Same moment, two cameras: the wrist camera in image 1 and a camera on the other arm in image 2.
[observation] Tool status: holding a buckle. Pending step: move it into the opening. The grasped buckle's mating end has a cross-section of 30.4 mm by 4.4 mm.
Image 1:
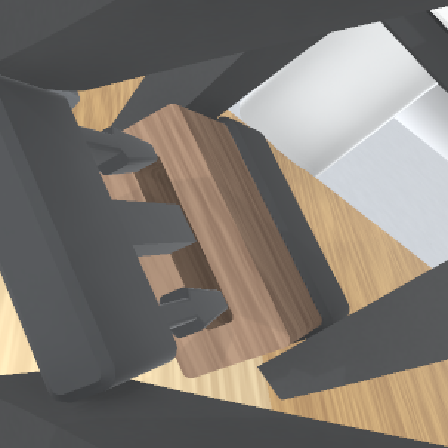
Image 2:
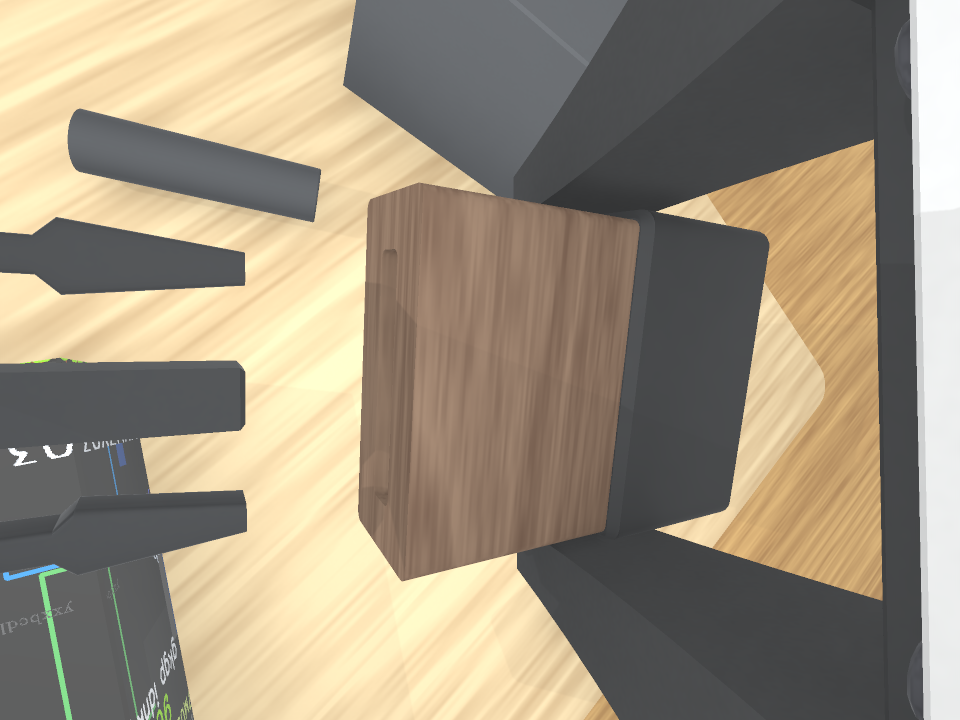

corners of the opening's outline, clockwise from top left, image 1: (130, 166), (157, 152), (235, 320), (205, 331)
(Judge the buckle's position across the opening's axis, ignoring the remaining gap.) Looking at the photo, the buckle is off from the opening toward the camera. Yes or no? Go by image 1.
Yes
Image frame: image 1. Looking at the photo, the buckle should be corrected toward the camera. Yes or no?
No
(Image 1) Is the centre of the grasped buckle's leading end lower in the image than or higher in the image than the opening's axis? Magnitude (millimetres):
higher, 1.8 mm
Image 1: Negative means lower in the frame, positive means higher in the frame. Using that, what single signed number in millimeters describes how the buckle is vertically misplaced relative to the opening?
+1.8 mm
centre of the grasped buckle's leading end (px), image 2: (243, 394)
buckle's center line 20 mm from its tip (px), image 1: (125, 229)
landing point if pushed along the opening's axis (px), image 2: (398, 387)
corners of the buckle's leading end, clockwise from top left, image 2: (240, 253), (245, 252), (246, 533), (242, 515)
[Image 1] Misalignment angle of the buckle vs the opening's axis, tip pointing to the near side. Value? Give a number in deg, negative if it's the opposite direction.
0
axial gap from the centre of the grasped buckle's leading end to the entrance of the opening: 16.1 mm
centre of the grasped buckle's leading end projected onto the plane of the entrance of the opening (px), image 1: (205, 229)
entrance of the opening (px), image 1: (180, 240)
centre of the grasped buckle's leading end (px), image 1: (175, 229)
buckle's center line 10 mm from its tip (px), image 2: (119, 399)
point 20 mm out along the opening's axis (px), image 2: (197, 386)
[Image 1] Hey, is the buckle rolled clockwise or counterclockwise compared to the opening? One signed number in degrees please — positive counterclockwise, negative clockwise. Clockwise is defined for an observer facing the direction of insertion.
0
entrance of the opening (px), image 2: (384, 379)
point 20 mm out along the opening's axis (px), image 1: (139, 242)
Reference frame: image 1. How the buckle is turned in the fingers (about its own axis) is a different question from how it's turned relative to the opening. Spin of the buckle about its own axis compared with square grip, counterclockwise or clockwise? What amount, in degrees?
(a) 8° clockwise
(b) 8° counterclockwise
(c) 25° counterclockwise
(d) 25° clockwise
c
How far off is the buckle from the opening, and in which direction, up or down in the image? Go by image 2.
0.9 mm down
